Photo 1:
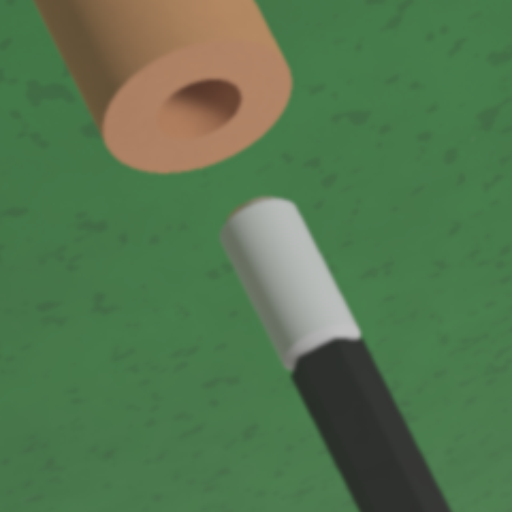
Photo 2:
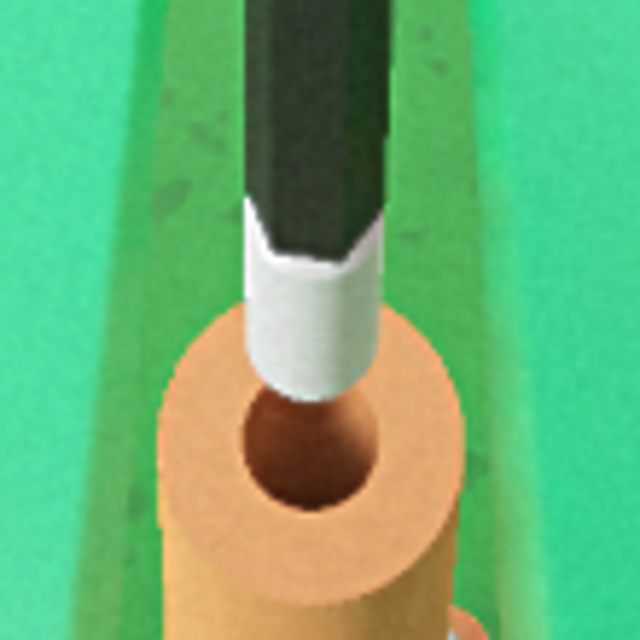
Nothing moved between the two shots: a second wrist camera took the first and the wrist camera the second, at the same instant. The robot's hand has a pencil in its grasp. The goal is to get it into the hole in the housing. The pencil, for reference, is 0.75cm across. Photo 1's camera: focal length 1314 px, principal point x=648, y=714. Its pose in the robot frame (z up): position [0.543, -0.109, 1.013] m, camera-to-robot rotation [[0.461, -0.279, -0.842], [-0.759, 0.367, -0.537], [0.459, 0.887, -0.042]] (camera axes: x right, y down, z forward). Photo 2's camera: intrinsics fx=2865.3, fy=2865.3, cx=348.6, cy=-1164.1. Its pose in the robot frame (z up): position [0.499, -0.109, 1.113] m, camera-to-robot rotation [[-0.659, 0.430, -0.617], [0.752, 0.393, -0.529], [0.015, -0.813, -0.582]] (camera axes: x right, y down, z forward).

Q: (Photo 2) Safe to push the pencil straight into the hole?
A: Yes. It's lined up and straight, so guide it straight in.
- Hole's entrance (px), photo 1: x=199, y=109
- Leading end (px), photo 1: x=254, y=215
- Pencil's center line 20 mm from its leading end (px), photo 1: x=352, y=408
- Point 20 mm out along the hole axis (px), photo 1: x=297, y=300
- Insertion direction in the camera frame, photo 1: [-0.46, -0.89, 0.04]
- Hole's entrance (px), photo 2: x=310, y=438
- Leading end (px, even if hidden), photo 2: x=313, y=341
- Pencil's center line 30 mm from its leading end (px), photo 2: x=317, y=37
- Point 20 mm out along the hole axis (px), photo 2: x=313, y=259
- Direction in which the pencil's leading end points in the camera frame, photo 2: [-0.02, 0.81, 0.58]
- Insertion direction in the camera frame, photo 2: [-0.01, 0.81, 0.58]
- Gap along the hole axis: 11.1 mm
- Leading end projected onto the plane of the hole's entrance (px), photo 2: x=311, y=437
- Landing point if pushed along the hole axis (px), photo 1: x=199, y=109
